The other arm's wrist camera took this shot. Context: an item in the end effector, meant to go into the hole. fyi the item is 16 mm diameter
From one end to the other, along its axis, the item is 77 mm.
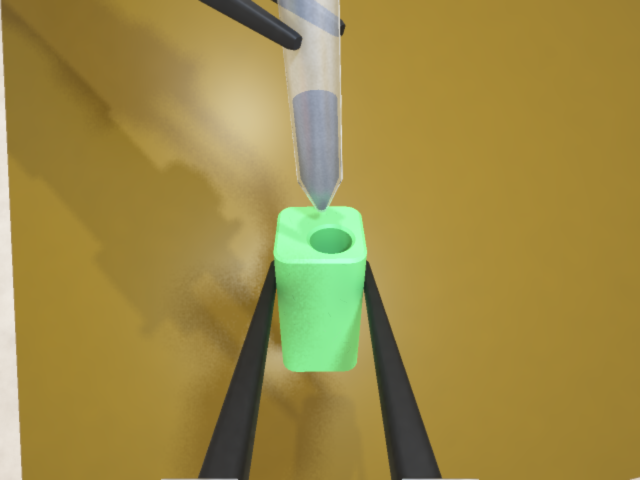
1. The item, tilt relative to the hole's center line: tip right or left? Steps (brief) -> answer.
Tip at [321, 208]
50 mm back along its center line: [313, 77]
If it were straight, that would be at [322, 70]
The difference has a component of 8.6 px left
At about 3.37 px/mm, that's 8.6 / 3.37 = 2.6 mm
Its tail end leans asin(2.6 / 50) = 3° that way, so its tip points right
So: right

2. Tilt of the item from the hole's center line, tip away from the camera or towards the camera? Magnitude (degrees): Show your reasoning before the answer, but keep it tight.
If it were straight, the item would be seen about 56° from end-on
It's seen about 50° from end-on
Its tail end leans 56 - 50 = 6° towards the camera, so its tip points away from the camera
So: away, 6°

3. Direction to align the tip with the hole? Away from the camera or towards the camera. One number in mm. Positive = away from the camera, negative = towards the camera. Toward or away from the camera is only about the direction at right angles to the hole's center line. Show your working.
Tip at [321, 208], hole at [330, 238]
Gap along the axis ≈ 11.6 mm
Pushed straight in, it lands at [321, 233]
Its miss has a component of 4.5 px away from the camera
Scale that way ≈ 1.55 px/mm
Offset = 4.5 / 1.55 = 2.9 mm
So: -2.9
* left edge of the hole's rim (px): [309, 237]
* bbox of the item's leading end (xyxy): [316, 205, 327, 212]
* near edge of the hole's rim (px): [330, 251]
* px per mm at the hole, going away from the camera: 1.6
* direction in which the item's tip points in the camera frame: [0.05, 0.71, 0.70]
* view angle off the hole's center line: 52°
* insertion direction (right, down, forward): [0.00, 0.79, 0.61]
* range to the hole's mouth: 16.1 cm
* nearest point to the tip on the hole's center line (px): [331, 213]
